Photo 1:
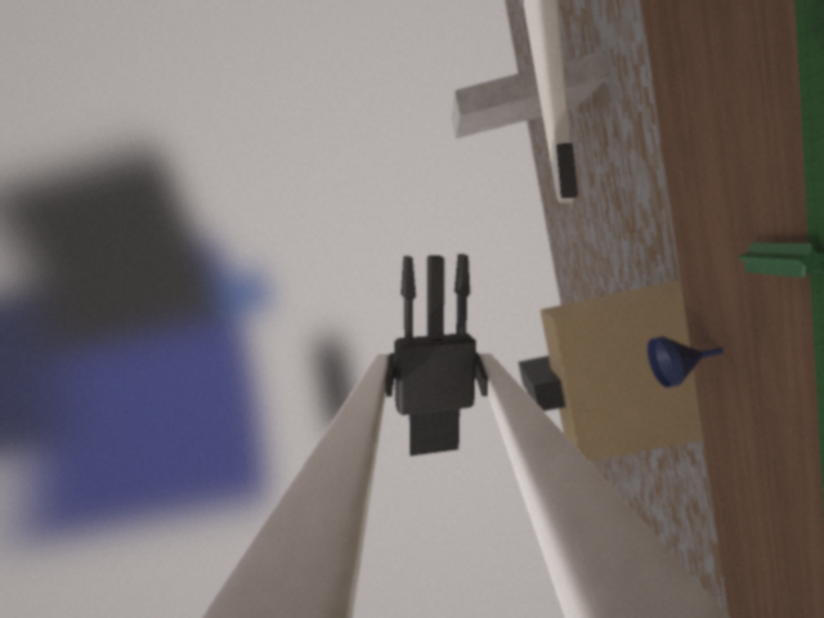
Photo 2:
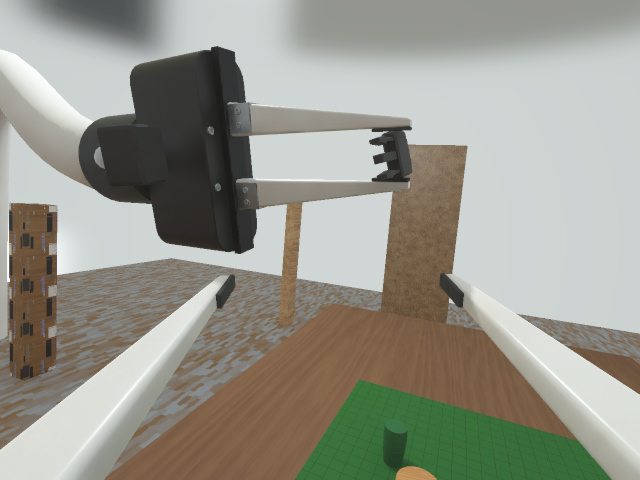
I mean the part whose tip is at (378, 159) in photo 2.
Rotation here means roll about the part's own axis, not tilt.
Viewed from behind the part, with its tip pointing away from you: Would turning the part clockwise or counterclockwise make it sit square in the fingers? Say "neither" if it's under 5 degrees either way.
Counterclockwise
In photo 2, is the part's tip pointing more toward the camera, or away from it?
Toward
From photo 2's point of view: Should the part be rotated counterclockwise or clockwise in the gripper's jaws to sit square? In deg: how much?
13.0 degrees clockwise
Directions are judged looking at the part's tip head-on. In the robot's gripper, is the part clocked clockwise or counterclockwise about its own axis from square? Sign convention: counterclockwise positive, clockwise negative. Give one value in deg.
13.0
